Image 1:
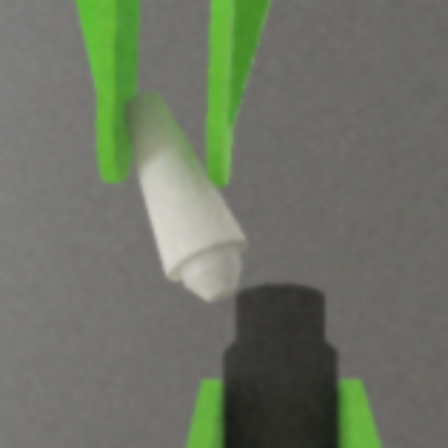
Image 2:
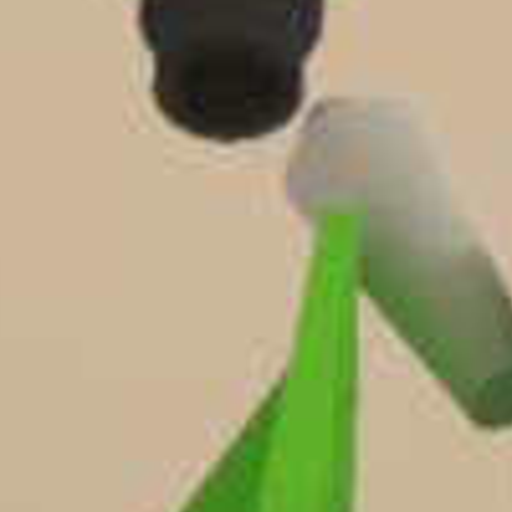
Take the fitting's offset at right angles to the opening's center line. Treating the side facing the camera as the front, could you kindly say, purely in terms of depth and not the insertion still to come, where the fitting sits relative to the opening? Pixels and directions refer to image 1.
Behind it

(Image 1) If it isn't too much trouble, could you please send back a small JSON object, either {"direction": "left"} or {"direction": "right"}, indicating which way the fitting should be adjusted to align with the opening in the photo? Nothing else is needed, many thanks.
{"direction": "right"}

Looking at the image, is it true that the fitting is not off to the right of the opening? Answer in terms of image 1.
Yes

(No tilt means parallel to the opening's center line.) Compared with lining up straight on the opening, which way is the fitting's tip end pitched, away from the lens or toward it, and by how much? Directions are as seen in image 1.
Away from the lens, 3.3°

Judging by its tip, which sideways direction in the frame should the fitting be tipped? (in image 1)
Left

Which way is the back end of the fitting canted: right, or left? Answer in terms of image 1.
It's canted left.
